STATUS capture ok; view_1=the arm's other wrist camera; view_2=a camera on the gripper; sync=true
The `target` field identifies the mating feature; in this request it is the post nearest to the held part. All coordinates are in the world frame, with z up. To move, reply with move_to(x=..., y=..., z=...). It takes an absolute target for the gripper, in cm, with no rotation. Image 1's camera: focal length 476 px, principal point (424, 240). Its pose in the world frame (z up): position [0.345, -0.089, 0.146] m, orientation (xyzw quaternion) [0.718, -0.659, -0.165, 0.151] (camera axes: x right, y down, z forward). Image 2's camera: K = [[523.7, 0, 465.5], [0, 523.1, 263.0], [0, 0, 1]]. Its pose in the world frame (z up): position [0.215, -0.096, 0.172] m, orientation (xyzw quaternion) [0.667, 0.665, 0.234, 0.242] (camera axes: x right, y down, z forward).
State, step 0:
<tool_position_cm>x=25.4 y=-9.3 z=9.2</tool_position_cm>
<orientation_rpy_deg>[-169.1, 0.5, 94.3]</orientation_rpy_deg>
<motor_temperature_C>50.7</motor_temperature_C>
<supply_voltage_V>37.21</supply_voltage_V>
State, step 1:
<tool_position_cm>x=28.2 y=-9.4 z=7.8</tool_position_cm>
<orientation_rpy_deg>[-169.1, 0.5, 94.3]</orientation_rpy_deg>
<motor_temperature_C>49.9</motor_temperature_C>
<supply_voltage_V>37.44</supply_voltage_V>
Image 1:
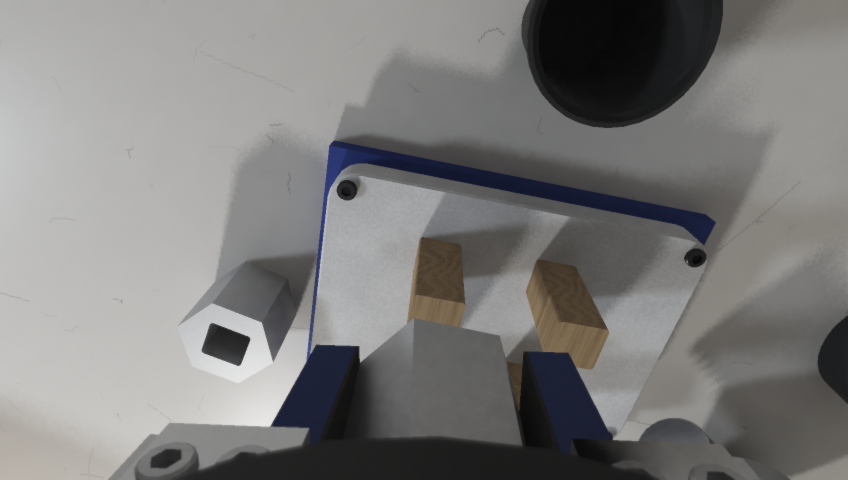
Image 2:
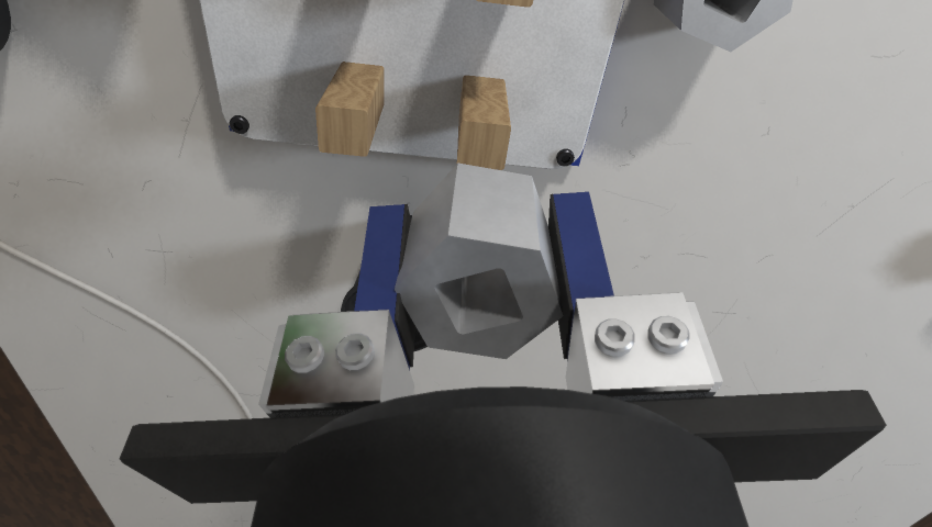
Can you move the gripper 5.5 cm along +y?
move_to(x=28.2, y=-3.9, z=7.8)
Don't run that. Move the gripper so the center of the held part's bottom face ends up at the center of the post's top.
move_to(x=27.7, y=-9.4, z=5.1)
